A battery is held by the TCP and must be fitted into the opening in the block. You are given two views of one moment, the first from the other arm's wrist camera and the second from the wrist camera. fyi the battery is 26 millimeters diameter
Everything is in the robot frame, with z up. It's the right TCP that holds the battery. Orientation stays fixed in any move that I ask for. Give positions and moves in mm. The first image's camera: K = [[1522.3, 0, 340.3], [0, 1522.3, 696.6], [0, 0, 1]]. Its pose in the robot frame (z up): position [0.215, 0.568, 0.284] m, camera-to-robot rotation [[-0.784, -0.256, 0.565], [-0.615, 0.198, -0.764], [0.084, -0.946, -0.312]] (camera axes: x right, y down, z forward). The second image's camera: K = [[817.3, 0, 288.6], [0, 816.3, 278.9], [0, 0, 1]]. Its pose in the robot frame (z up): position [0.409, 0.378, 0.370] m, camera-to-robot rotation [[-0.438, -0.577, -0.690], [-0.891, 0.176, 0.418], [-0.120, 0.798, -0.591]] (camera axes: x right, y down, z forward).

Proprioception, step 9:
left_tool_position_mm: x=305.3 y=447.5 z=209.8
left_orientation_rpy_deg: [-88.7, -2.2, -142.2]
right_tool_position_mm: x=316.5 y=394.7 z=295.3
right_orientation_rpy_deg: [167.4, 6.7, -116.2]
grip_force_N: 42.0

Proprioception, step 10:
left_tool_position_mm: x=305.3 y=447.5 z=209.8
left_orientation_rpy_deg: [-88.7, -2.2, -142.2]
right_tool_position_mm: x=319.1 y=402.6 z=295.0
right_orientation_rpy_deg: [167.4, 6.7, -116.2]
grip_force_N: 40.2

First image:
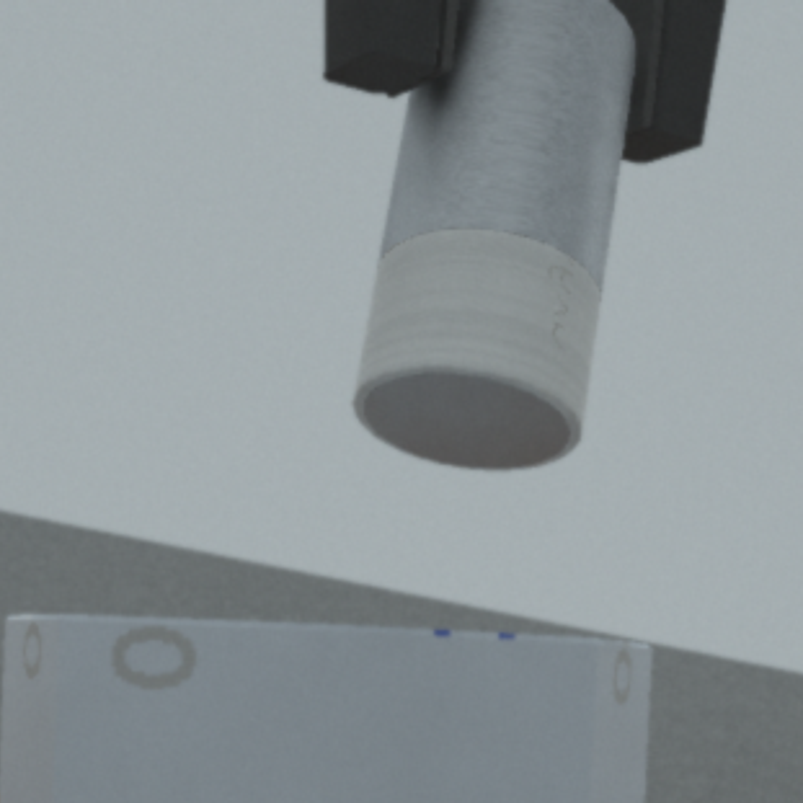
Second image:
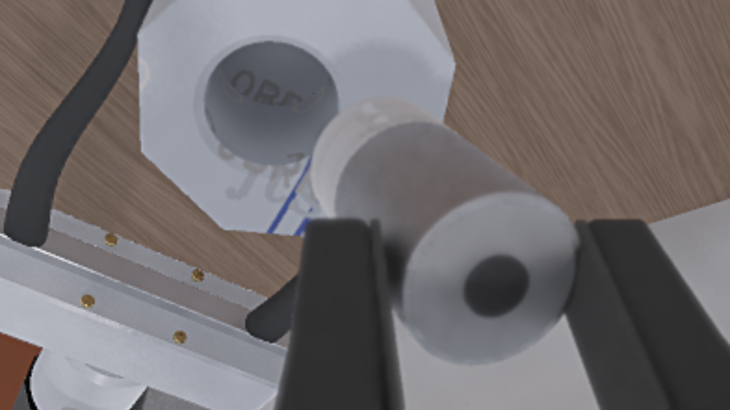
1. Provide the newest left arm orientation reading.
[-88.7, -2.2, -142.2]
